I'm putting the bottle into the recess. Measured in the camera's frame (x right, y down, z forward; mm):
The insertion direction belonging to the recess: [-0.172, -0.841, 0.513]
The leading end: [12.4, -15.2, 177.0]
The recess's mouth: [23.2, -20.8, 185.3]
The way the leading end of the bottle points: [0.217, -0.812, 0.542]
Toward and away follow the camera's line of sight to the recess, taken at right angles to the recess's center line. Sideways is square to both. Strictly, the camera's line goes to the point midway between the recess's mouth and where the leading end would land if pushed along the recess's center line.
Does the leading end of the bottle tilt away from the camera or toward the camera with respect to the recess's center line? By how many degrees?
away, 8°

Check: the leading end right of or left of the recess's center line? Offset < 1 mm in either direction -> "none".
left

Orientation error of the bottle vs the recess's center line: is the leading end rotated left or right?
right

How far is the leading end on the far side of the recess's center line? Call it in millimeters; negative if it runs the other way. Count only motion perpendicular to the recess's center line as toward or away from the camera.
-7.0
